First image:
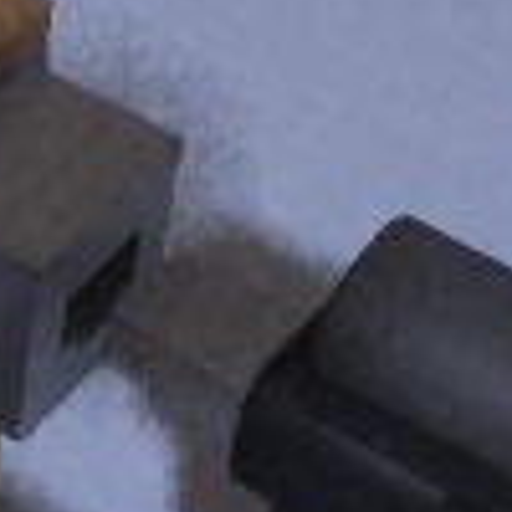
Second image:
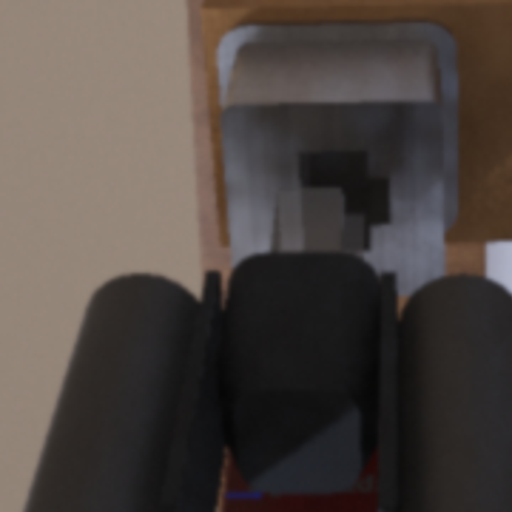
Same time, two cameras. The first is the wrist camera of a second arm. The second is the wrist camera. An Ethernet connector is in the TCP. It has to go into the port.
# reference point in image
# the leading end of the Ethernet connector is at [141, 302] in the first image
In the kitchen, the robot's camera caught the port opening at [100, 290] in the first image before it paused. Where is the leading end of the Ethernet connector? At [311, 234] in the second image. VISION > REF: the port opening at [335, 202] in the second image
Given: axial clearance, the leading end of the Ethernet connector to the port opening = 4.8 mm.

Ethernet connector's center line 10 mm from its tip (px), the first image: [234, 357]
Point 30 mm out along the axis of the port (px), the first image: [385, 446]
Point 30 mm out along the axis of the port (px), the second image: [323, 364]
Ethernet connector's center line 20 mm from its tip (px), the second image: [303, 349]
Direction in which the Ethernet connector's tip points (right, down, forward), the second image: [-0.03, -0.41, 0.91]
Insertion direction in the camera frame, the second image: [-0.02, -0.38, 0.93]
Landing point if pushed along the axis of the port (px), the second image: [313, 211]
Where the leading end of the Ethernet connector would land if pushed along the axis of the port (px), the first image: [97, 278]
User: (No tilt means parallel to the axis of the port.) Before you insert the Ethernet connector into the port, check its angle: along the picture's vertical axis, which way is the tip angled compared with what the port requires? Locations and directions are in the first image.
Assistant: Up
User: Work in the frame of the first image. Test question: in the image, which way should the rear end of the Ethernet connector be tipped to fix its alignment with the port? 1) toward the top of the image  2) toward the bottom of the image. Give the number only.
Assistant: 1
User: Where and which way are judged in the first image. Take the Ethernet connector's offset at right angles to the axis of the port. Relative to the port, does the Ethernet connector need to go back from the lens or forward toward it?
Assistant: Back from the lens, 2.4 mm.
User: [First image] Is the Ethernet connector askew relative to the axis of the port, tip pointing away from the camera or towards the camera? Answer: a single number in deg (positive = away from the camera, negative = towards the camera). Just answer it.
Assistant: 1
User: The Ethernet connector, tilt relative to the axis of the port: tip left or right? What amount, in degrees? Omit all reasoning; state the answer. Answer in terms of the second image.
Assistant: Left, 1°
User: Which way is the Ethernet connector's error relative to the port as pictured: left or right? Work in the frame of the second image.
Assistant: Left
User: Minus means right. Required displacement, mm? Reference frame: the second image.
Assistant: -2.2 mm
